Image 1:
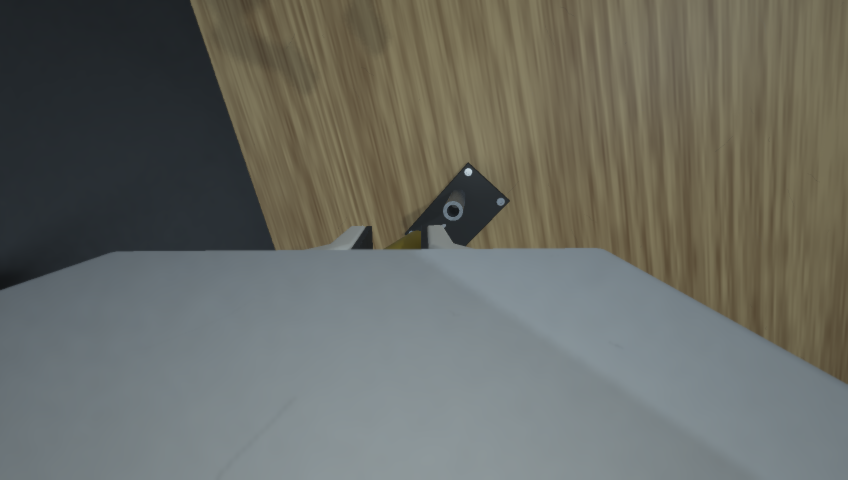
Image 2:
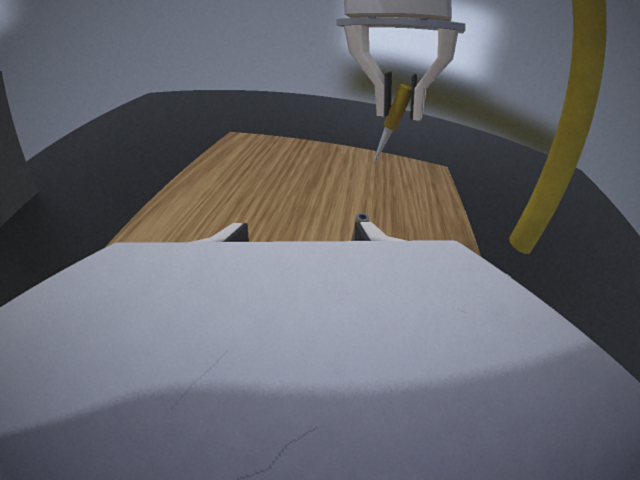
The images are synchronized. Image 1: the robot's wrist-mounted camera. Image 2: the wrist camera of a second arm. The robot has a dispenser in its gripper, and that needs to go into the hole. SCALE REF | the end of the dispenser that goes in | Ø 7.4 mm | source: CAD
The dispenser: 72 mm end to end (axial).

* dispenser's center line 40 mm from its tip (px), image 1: [415, 246]
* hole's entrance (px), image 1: [453, 210]
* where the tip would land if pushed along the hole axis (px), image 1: [452, 205]
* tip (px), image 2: [373, 163]

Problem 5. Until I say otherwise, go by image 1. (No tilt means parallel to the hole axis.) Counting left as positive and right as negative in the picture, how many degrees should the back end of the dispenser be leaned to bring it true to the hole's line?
-12°

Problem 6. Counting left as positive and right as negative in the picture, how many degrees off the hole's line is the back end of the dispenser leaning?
12°
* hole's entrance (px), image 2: [362, 216]
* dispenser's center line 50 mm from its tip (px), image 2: [396, 111]
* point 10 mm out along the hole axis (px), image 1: [452, 213]
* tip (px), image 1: [444, 225]
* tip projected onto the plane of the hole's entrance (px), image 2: [361, 218]

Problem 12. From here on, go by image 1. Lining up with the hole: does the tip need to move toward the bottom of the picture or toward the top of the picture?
down

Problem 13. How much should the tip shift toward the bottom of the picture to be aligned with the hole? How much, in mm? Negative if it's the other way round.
4
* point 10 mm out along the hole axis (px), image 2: [364, 208]

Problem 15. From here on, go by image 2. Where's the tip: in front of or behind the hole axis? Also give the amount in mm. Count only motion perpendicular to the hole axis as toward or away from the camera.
in front, 4 mm

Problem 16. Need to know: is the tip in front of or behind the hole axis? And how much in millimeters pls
in front, 4 mm
